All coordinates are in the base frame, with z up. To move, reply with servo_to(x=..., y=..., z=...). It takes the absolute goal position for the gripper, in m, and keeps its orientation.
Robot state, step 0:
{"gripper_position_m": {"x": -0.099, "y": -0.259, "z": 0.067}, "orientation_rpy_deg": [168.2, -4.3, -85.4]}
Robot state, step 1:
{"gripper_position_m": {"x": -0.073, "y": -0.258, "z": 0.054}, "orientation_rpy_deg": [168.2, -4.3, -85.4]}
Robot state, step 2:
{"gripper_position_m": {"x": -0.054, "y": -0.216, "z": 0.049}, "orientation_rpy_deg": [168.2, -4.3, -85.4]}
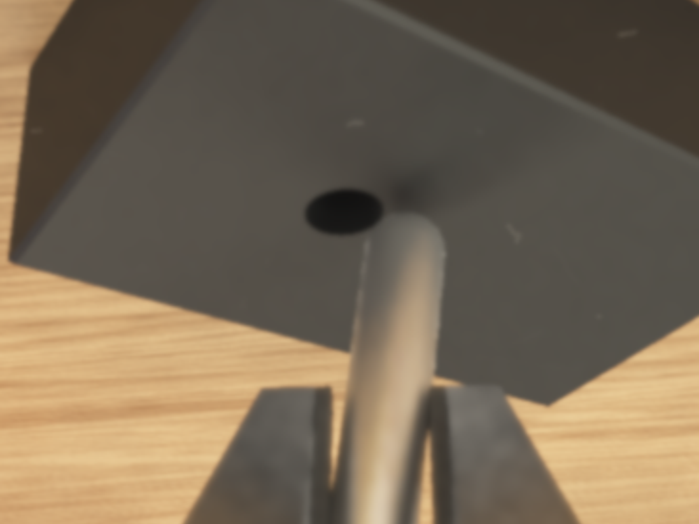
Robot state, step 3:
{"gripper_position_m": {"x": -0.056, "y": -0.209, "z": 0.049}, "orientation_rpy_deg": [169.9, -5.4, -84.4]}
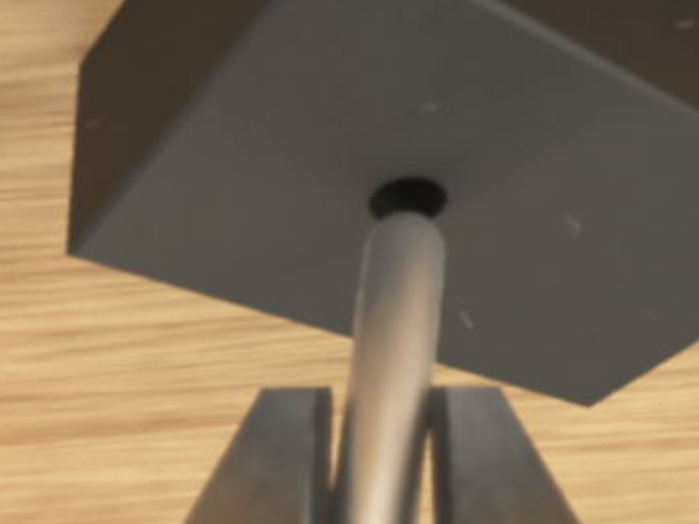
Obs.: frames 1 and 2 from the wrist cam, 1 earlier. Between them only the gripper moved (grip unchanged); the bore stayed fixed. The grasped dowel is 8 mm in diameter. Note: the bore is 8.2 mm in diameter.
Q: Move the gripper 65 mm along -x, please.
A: servo_to(x=-0.121, y=-0.209, z=0.049)
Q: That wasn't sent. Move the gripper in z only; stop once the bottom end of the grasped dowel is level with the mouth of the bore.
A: servo_to(x=-0.056, y=-0.209, z=0.048)
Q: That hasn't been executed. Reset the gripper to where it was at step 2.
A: servo_to(x=-0.054, y=-0.216, z=0.049)
